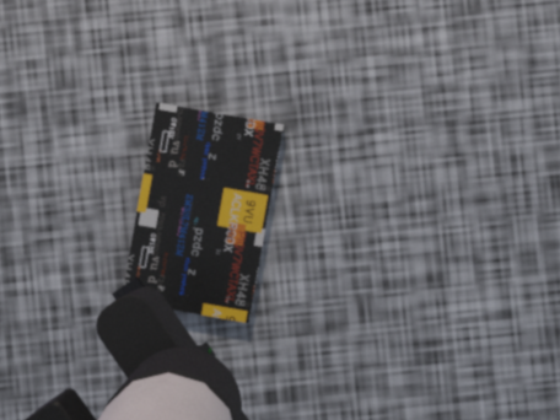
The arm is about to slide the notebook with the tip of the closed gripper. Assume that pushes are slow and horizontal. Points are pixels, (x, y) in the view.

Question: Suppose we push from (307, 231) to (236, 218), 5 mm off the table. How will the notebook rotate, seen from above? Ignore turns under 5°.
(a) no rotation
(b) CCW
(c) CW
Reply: a
